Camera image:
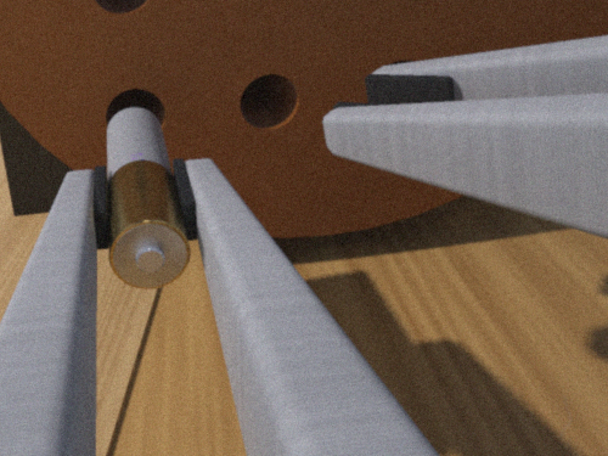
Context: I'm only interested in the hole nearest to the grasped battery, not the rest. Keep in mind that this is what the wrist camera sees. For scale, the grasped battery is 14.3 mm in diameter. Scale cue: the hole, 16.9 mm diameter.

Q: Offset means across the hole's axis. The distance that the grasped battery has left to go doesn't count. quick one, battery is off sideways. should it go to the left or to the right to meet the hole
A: to the right

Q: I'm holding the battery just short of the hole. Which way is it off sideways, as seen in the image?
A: Left.

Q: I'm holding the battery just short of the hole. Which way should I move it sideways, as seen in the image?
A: Right.

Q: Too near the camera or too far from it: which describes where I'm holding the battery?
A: Too near the camera.

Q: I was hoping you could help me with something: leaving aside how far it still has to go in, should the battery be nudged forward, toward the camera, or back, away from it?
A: back

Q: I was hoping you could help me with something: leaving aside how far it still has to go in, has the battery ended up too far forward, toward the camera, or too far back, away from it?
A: forward
